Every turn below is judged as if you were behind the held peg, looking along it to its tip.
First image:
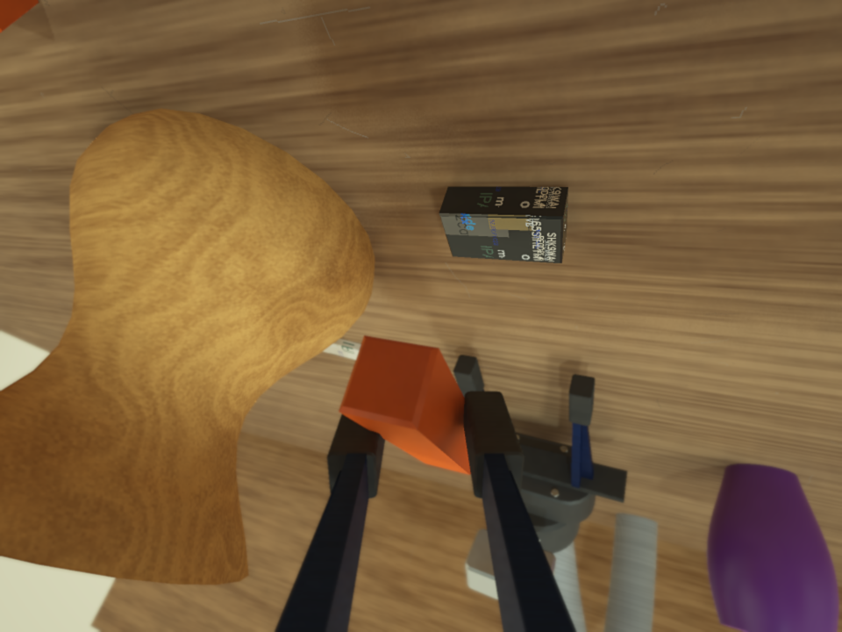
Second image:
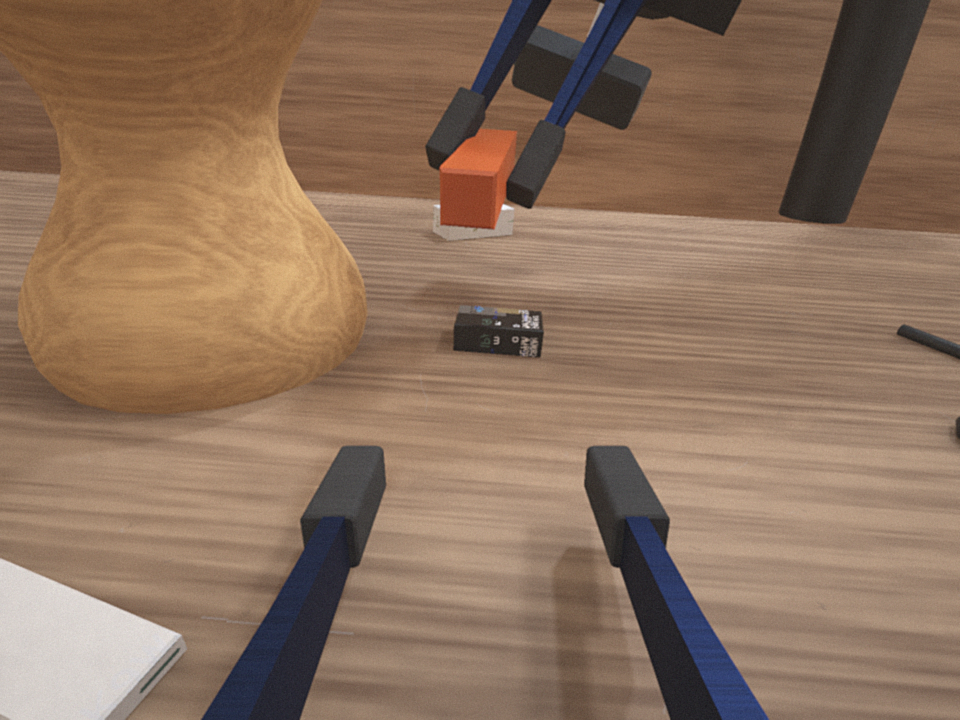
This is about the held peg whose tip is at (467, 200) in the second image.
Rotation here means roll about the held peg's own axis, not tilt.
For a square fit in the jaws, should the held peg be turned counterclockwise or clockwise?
Counterclockwise

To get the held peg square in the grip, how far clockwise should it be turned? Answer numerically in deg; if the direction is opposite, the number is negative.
-15.0
